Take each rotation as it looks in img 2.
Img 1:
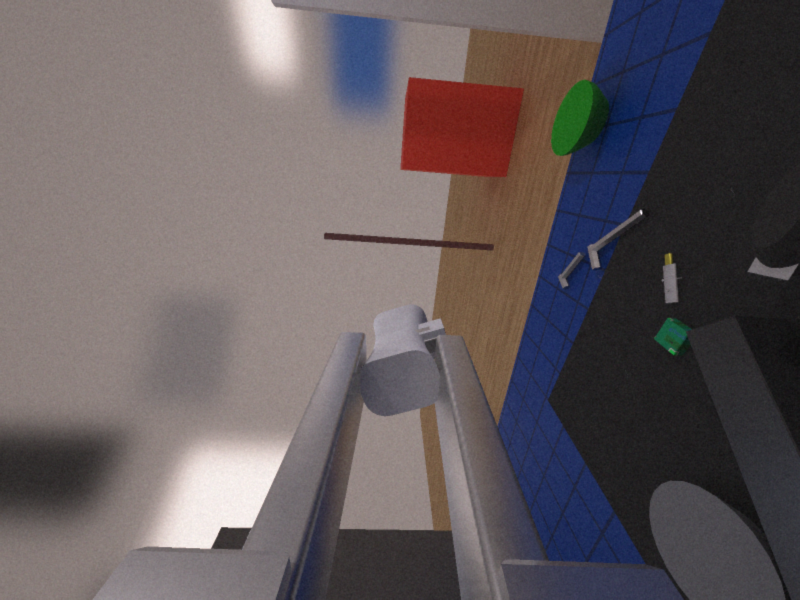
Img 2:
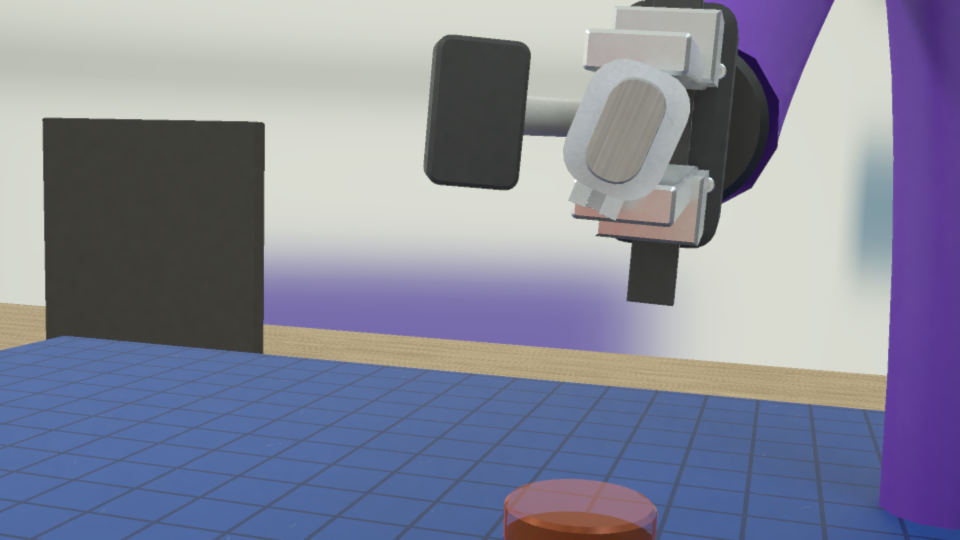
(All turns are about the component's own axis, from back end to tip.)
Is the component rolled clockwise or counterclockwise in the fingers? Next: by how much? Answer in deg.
clockwise, 19°
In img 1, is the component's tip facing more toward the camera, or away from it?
away
